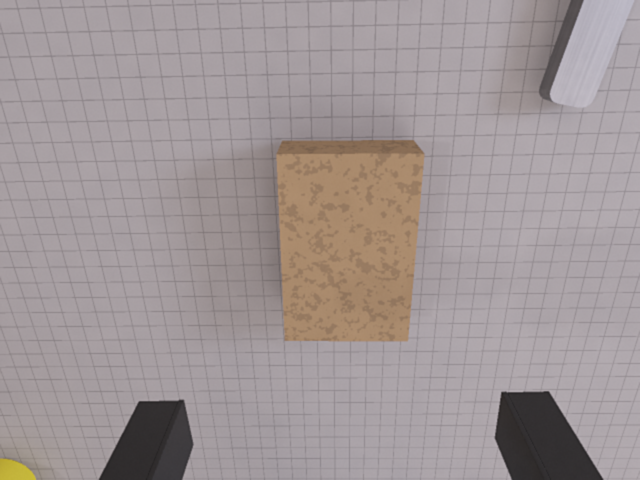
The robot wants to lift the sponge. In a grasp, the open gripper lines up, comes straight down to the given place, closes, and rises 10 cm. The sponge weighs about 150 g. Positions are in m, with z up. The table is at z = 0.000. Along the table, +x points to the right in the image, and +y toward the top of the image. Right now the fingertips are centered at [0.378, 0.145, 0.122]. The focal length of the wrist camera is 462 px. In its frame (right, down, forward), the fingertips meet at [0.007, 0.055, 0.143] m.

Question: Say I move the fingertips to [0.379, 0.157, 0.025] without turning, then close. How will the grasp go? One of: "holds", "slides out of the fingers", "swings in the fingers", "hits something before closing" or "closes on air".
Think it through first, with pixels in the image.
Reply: Open fingertips: [243, 252] and [436, 245]
Their height above the table: 0.025 m
Way in: clear.
The fingers overlap it by 0.004 m from their tips.
Width at the pads: 0.065 m
Once gripped, the pads press on it head-on.
Weight: about 150 g
Center of mass: [347, 244], 0.002 m horizontally from the middle of where it's gripped
The pads can hold that.
Answer: holds

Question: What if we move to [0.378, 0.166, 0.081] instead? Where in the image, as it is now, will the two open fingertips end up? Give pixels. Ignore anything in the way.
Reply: [213, 295] and [468, 287]

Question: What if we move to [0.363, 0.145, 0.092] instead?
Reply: [172, 358] and [428, 351]

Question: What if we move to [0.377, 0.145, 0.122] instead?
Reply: [184, 421] and [492, 414]

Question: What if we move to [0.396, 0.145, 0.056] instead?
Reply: [270, 307] and [487, 300]

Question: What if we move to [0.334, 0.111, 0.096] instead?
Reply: [107, 434] and [348, 429]

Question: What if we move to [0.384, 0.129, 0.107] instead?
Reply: [224, 421] and [493, 415]

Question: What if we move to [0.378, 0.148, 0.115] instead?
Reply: [194, 397] and [491, 390]
